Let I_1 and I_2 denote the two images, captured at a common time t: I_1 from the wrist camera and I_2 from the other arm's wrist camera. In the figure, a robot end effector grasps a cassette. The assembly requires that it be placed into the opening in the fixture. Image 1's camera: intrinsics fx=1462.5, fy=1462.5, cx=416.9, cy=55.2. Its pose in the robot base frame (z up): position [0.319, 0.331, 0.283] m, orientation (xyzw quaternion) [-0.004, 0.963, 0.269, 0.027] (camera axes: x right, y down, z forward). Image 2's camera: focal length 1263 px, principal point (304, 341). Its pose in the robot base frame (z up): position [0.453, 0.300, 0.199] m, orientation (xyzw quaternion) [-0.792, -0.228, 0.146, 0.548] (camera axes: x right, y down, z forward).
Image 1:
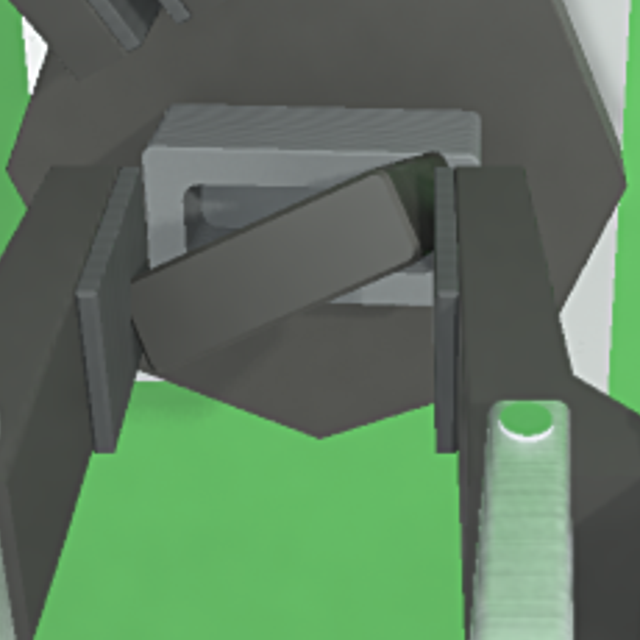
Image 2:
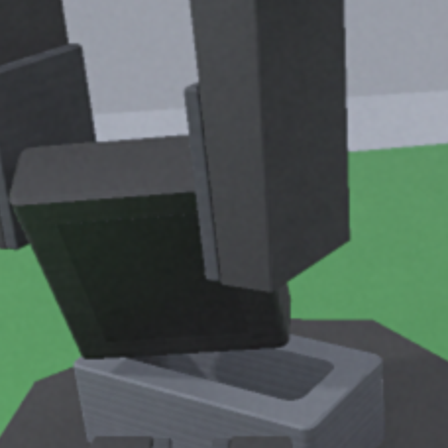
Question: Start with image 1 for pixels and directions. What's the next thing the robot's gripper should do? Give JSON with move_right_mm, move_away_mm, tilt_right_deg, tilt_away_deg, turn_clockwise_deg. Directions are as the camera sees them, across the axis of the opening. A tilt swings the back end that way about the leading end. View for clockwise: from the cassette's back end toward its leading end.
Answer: {"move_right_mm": -4.7, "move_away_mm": 3.3, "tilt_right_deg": 12, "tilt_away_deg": 19, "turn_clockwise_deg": 27}

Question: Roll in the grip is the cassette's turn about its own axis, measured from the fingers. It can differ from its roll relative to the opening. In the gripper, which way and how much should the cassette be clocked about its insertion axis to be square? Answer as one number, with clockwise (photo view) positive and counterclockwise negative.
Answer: 24°
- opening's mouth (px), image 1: (311, 229)
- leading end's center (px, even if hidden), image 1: (345, 236)
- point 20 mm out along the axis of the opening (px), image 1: (292, 304)
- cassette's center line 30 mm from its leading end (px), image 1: (283, 264)
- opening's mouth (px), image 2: (225, 359)
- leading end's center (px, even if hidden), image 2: (187, 328)
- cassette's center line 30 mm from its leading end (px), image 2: (142, 199)
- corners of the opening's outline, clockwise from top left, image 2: (114, 355), (161, 320), (340, 363), (297, 403)
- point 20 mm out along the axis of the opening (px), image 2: (211, 248)
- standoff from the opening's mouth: 5.6 mm
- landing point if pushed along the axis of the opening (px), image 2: (191, 358)
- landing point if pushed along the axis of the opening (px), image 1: (349, 216)

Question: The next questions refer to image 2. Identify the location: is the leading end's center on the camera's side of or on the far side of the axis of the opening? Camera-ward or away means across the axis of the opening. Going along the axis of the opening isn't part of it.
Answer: far side

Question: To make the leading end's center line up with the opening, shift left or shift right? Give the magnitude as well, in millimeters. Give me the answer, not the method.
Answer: right, 5.5 mm

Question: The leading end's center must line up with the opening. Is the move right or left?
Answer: right
